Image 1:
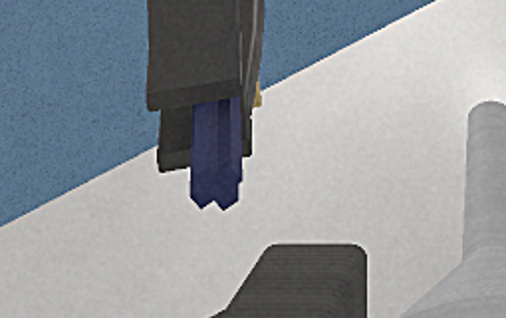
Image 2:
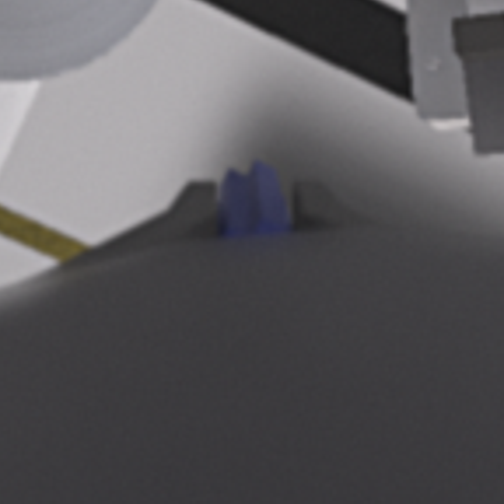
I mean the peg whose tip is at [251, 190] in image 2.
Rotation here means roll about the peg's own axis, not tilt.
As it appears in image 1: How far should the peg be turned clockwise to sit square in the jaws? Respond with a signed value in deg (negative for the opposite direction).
27

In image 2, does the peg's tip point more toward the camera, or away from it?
Away
